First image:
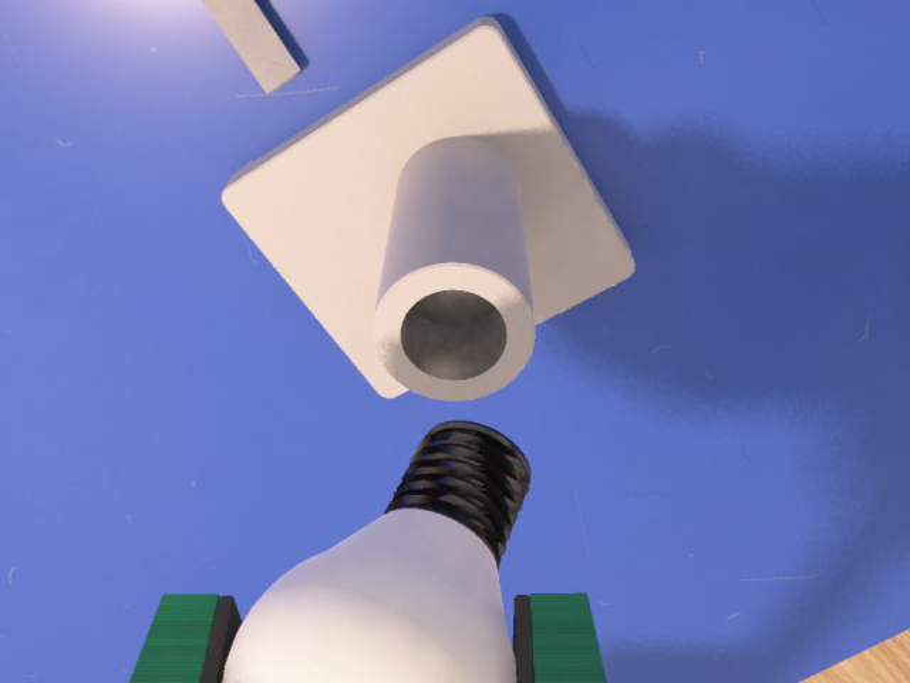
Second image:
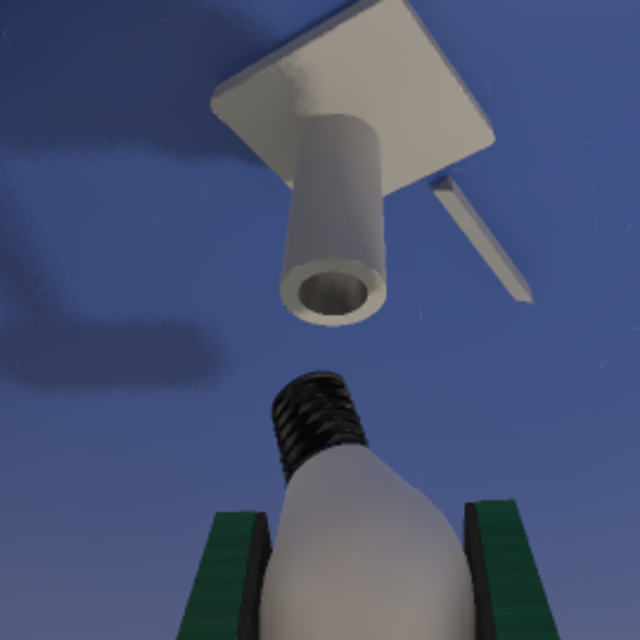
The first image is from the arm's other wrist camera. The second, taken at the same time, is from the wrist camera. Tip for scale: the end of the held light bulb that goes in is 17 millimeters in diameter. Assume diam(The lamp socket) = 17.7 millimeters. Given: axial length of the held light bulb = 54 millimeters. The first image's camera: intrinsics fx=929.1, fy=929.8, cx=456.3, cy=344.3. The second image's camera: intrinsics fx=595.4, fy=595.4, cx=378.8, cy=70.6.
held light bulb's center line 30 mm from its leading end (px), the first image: [396, 639]

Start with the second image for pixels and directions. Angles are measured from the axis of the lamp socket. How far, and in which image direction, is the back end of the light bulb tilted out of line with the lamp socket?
18° to the right

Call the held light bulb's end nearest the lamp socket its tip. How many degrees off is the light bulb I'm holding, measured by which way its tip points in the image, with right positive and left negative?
-18°
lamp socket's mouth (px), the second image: [333, 294]
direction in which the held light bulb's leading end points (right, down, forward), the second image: [-0.35, -0.39, 0.85]

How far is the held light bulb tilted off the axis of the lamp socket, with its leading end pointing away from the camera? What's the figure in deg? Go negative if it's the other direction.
10
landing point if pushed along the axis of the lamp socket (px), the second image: [317, 286]
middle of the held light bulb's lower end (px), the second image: [309, 398]
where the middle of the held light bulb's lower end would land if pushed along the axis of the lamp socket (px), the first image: [476, 353]
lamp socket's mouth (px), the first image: [453, 336]
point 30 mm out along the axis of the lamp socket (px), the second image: [327, 417]
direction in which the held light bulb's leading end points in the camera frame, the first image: [0.34, -0.62, 0.71]
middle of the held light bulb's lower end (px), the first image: [476, 460]

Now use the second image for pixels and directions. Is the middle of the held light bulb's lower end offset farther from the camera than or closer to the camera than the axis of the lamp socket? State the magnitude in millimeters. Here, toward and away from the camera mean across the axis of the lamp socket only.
closer, 3.0 mm

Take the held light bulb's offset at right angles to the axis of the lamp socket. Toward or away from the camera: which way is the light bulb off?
Toward the camera
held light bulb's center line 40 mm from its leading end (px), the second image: [373, 623]

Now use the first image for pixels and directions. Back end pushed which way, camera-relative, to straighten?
Toward the camera.

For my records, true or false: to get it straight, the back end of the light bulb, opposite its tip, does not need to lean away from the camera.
True
